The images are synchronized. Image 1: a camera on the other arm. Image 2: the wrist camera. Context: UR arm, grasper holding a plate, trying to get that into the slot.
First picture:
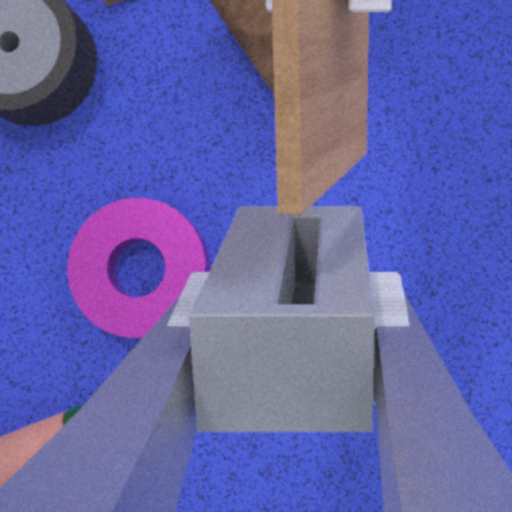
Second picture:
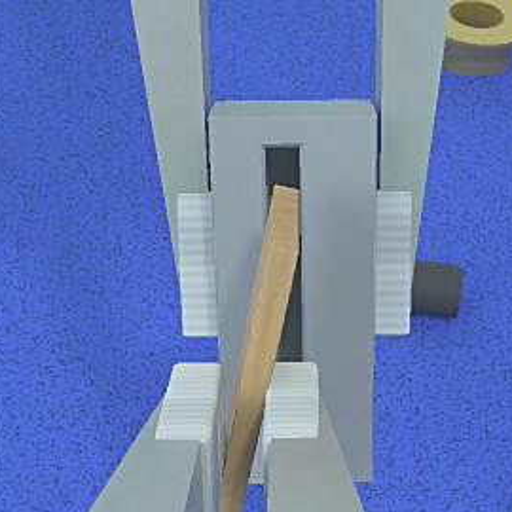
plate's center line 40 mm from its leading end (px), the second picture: [244, 432]
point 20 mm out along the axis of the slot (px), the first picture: [300, 149]
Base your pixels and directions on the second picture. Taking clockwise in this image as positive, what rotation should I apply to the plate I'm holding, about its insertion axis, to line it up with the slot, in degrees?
-13°
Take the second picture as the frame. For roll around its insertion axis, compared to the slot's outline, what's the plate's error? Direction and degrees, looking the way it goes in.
Clockwise 13°
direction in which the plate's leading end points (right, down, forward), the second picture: [-0.02, -0.42, 0.91]
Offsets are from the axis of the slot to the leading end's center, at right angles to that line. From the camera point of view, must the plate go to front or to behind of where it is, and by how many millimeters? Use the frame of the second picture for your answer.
To front, 2.7 mm
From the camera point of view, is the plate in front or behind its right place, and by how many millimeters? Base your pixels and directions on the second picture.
Behind, 2.7 mm
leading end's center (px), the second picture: [254, 341]
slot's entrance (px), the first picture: [302, 251]
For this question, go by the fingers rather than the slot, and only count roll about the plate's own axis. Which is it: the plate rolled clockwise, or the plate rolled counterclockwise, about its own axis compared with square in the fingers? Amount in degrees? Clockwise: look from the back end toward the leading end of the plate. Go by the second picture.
clockwise, 13 degrees
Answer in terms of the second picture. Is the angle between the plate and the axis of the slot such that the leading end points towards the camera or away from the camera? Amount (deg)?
0 degrees
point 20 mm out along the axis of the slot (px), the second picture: [284, 340]
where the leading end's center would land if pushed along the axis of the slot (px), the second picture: [257, 317]
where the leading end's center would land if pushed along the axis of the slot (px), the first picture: [329, 248]
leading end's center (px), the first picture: [329, 179]
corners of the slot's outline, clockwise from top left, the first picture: [293, 214], [320, 214], [313, 303], [276, 303]
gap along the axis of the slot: 13.8 mm
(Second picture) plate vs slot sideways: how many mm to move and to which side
5.1 mm, right
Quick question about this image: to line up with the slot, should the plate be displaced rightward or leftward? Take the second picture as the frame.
It should be displaced rightward.
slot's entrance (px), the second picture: [285, 305]
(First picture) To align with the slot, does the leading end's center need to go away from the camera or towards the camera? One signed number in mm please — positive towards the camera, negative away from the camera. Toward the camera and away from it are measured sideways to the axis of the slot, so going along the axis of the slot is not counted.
2.1
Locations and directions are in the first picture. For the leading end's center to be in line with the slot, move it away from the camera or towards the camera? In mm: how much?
towards, 2.1 mm
